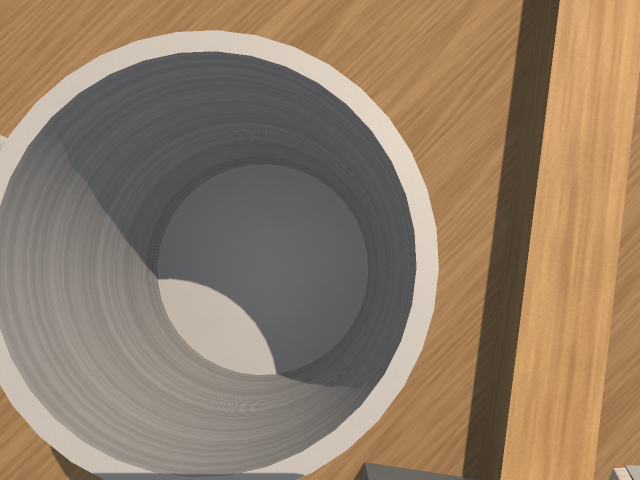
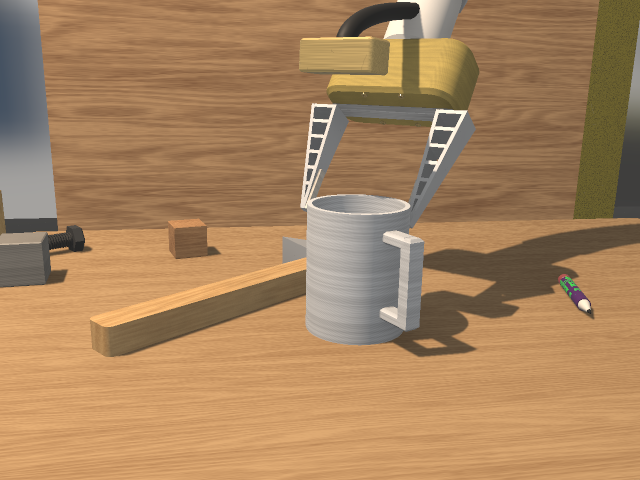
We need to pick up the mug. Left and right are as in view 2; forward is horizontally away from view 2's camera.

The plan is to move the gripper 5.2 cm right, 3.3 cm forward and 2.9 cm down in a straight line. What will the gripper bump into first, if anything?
Nothing
